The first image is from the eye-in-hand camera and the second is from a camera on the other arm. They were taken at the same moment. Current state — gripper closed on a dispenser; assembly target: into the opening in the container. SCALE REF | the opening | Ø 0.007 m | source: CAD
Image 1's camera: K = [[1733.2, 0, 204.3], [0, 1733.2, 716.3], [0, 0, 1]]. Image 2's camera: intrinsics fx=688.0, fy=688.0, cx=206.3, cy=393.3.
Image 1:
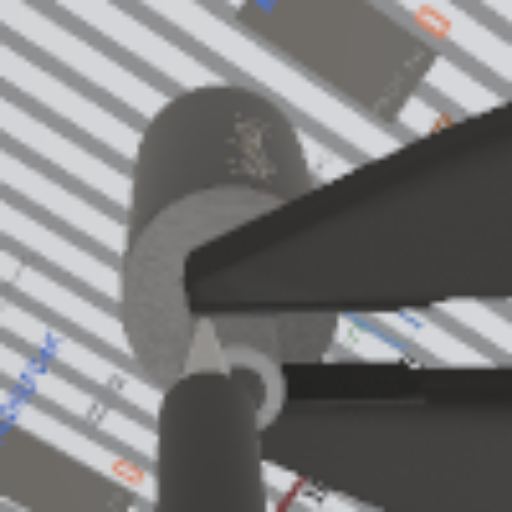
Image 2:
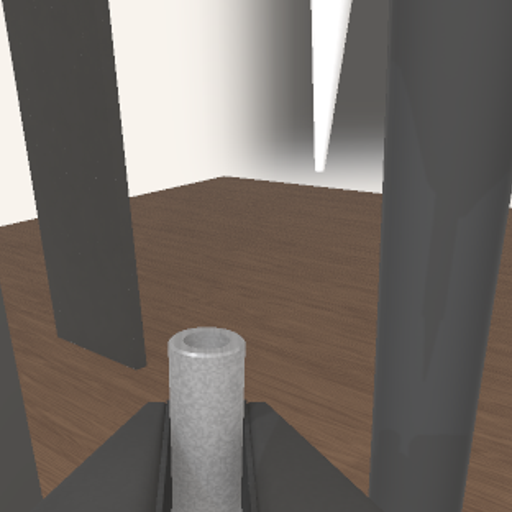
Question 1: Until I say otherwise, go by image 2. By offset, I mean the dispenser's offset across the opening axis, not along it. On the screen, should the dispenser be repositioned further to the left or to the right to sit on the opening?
It should be repositioned further to the left.
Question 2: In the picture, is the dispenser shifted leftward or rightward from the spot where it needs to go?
It's shifted rightward.
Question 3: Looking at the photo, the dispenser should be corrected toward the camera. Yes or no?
Yes
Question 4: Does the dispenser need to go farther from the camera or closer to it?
Closer to the camera, by 5.4 mm.
